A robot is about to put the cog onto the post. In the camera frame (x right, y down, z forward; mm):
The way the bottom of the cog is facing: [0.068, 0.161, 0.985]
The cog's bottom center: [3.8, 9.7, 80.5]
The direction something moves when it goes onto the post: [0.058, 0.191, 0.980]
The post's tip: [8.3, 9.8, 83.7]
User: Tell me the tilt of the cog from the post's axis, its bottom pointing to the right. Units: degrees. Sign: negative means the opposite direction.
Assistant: 1

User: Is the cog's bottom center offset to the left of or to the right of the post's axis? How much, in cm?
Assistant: 0.42 cm left

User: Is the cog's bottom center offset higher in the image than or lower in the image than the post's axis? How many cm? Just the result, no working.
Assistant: 0.05 cm lower

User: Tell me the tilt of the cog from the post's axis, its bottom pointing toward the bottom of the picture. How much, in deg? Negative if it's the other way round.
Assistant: -2
